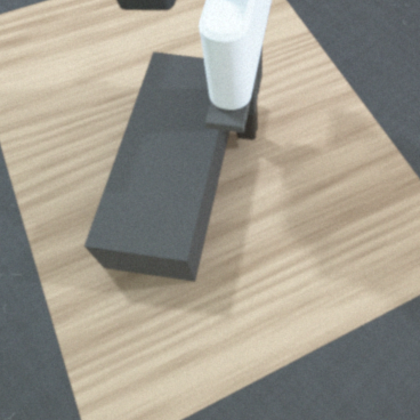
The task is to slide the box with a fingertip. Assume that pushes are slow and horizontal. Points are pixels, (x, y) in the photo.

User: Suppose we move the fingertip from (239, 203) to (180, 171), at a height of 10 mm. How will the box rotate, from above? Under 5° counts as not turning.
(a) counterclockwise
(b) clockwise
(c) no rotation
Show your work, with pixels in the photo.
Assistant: In the photo, it goes mostly left.
The center of mass is at (172, 159). Projected to the push's height, it's at (175, 167).
The push's line passes through the center of mass.
Pushing left, through the center of mass, slides it with almost no turn.
Answer: c
